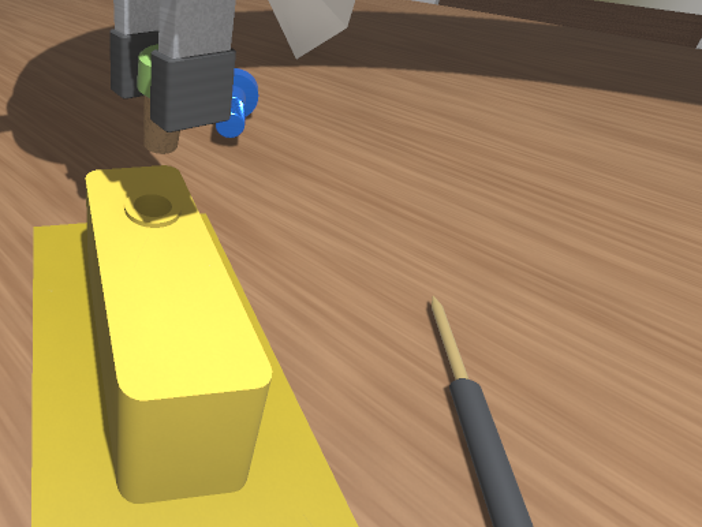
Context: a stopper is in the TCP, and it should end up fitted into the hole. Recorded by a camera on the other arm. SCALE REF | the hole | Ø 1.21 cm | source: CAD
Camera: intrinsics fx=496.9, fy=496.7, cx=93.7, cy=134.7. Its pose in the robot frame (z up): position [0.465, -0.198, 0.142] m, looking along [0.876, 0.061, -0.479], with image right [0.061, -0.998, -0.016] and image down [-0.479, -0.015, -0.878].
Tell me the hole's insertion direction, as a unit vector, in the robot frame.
[0.00, 0.00, -1.00]
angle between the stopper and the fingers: 8 degrees

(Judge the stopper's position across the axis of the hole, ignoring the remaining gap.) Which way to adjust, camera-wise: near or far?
Far.

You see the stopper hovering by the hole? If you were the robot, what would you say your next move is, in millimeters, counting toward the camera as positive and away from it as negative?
-3 mm
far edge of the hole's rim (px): [153, 194]

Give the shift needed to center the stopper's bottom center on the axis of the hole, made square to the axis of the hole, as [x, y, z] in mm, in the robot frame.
[2.9, 1.2, 0.0]

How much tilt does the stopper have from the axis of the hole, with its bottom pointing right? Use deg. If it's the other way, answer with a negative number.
-2

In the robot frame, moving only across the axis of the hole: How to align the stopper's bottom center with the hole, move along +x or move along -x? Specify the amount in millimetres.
3 mm +x
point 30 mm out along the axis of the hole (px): [156, 121]

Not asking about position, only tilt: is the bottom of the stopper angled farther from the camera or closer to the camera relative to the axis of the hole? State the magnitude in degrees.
4 degrees farther
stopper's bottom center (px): [160, 144]

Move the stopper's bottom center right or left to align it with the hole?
left

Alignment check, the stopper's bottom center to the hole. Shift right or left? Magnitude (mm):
1 mm left
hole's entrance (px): [152, 205]
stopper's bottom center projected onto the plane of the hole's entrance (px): [157, 210]
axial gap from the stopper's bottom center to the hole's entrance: 24 mm
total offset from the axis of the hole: 3 mm
